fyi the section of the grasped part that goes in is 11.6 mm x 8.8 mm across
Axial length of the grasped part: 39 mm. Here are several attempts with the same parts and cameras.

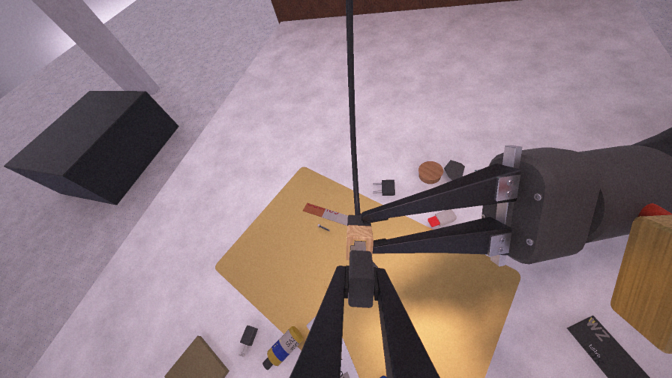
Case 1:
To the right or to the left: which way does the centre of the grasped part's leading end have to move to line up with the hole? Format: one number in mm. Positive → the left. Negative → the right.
0.0
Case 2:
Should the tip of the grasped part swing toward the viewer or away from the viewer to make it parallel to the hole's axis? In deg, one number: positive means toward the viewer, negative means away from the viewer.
0
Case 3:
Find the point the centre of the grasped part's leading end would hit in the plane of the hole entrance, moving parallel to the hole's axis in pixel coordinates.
(359, 249)
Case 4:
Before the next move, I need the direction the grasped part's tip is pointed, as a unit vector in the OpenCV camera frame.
[0.07, -0.29, 0.95]

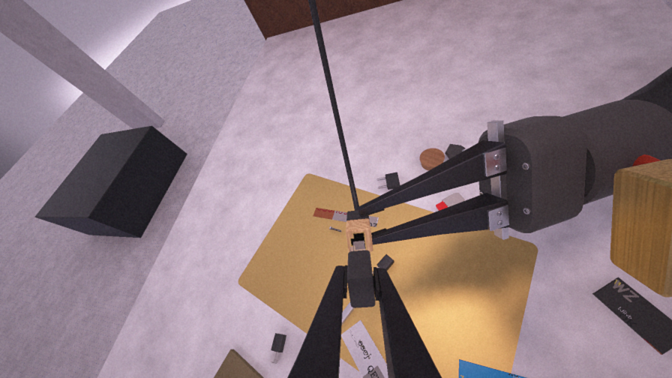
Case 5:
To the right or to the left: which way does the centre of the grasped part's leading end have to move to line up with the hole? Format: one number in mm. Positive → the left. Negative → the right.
-0.1
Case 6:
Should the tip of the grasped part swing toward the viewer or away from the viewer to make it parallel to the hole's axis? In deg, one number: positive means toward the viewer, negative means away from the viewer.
0
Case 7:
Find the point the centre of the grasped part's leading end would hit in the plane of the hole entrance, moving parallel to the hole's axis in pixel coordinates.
(359, 241)
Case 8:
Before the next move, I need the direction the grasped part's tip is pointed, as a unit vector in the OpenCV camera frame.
[0.07, -0.29, 0.95]

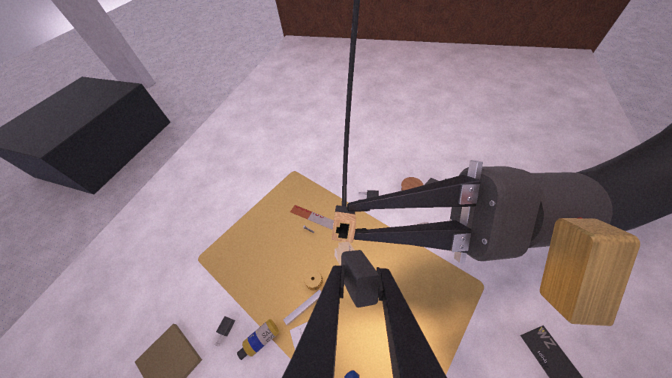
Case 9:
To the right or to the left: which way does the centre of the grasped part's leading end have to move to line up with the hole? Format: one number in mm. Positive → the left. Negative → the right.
-0.1
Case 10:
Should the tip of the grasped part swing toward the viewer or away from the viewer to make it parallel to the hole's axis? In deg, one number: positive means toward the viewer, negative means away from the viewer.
-2
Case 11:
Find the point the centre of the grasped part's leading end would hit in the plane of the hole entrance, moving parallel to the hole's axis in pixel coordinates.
(343, 230)
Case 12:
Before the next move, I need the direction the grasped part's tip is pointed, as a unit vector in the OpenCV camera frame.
[-0.27, -0.26, 0.93]

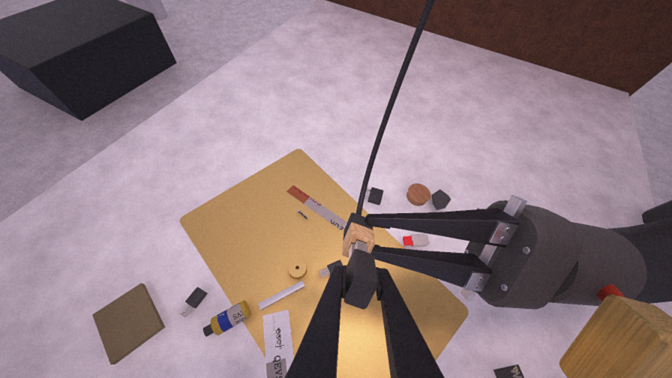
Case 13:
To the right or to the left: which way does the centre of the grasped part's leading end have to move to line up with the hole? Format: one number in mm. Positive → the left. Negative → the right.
0.1
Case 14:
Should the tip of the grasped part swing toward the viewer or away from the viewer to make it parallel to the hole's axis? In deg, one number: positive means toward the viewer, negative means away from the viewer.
0
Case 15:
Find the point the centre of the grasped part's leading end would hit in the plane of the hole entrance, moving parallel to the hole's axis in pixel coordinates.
(358, 248)
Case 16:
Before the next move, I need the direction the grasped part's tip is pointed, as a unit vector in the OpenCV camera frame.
[0.06, -0.29, 0.95]
